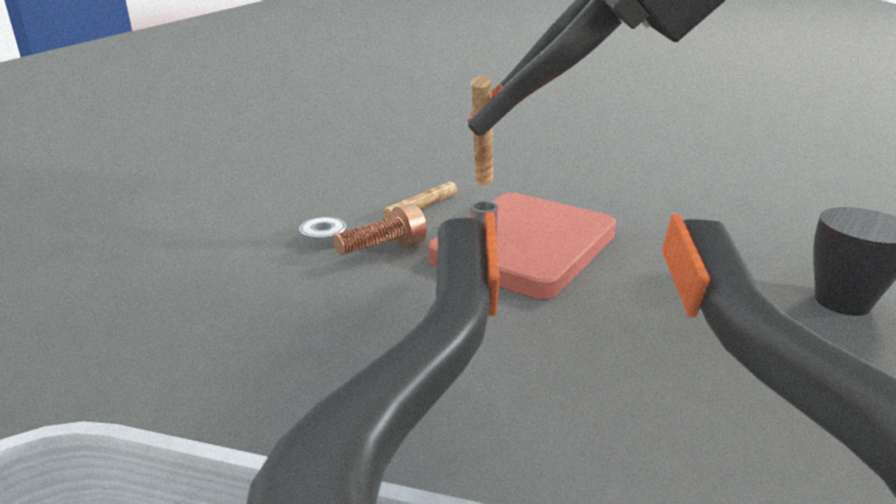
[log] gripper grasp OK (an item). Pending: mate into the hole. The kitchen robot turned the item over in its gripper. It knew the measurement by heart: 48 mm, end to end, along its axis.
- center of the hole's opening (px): x=484, y=206
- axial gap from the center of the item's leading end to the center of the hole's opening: 12.2 mm
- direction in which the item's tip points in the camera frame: [0.06, 0.66, 0.74]
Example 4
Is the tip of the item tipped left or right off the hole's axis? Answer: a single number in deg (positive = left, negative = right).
-3
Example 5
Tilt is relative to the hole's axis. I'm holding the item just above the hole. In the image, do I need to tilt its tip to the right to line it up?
No
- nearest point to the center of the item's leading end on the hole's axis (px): x=485, y=179
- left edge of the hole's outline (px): x=473, y=205
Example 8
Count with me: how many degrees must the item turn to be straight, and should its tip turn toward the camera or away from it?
21 degrees, toward the camera.
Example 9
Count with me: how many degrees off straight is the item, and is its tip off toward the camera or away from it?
21 degrees, away from the camera.
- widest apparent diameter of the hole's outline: 21 px
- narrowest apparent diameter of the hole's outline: 8 px
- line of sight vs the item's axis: 48°
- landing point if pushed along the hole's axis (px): x=483, y=206
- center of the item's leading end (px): x=484, y=179
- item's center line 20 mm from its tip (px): x=483, y=142
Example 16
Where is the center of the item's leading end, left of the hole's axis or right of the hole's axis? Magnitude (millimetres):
0.4 mm left
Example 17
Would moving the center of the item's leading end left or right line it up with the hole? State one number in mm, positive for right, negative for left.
+0.4
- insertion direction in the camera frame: [-0.01, 0.89, 0.46]
